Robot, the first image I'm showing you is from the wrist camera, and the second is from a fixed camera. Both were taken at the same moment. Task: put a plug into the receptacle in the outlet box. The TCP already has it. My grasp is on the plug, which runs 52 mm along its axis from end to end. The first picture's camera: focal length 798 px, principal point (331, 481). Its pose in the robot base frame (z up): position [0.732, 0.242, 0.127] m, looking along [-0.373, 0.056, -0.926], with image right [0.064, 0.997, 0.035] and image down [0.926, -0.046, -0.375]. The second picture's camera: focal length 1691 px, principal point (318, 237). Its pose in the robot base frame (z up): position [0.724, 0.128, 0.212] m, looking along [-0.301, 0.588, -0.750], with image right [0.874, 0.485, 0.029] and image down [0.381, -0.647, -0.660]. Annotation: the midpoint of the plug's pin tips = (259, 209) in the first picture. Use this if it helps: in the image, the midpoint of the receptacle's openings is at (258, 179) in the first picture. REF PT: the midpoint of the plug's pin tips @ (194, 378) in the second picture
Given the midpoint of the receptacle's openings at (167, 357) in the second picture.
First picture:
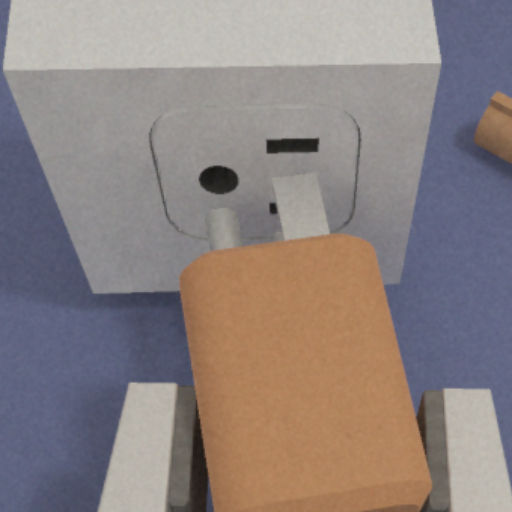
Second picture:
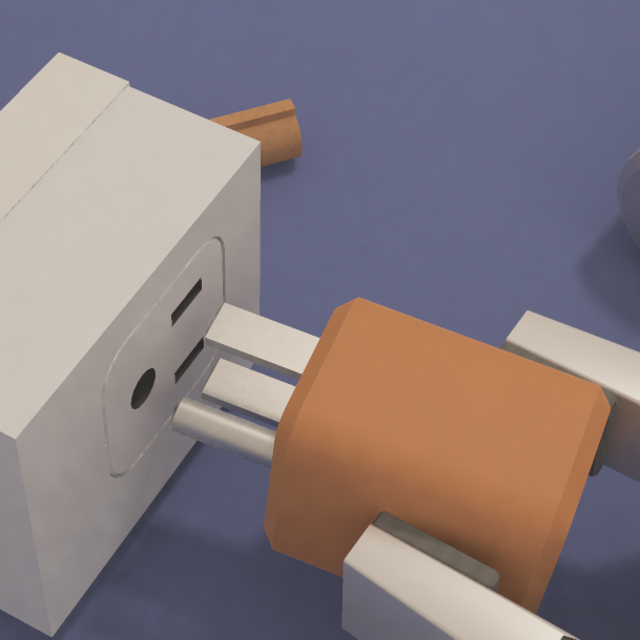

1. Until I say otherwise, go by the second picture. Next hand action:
Tilt the plug's tail end 4 degrees down in the image and 7 degrees closer to the camera, pivoting on its leading end. Move the plug 0.10 cm up in the image and 0.15 cm closer to the camera. Then push it straight in.
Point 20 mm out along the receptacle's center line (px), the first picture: (262, 291)
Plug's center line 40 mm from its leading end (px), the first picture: (308, 458)
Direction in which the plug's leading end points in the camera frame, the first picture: [-0.19, -0.93, 0.30]
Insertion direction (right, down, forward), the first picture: [-0.06, -0.93, 0.37]
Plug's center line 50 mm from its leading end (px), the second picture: (552, 515)
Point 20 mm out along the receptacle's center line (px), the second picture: (299, 420)
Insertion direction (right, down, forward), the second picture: [-0.87, -0.38, 0.30]
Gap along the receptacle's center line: 0.41 cm
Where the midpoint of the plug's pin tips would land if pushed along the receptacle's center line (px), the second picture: (167, 366)
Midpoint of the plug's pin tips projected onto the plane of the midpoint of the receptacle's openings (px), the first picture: (259, 187)

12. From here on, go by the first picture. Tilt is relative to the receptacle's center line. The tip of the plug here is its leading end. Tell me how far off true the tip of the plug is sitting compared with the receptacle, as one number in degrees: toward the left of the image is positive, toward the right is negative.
8°

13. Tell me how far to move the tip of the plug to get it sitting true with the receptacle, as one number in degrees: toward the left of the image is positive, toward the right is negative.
-8°

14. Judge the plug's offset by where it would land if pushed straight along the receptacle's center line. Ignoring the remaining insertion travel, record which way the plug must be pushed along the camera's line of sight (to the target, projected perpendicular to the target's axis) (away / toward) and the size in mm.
Toward, 1.8 mm
